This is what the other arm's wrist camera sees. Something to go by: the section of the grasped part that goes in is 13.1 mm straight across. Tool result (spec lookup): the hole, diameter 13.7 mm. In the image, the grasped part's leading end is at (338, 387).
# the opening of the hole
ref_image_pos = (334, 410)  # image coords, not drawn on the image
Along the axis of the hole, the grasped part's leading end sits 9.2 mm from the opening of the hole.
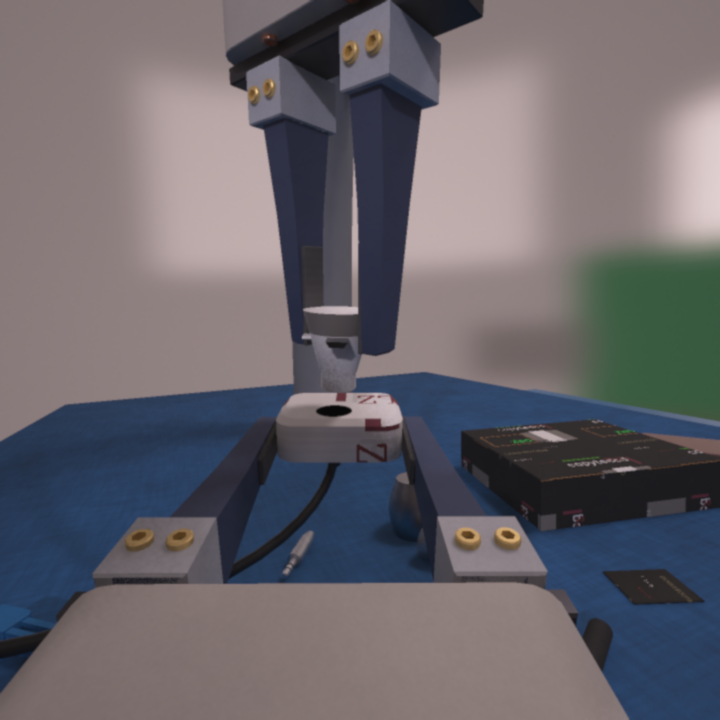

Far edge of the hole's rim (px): (334, 405)
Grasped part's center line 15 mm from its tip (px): (338, 348)
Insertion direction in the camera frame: [0.00, 0.98, 0.21]
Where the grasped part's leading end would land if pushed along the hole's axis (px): (338, 410)

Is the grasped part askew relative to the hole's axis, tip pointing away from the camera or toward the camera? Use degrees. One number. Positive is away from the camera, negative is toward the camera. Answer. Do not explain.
1

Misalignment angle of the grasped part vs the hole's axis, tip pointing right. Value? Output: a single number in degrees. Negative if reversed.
-1

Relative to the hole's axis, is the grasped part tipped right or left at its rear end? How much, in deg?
1 deg right
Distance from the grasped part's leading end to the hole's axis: 2 mm
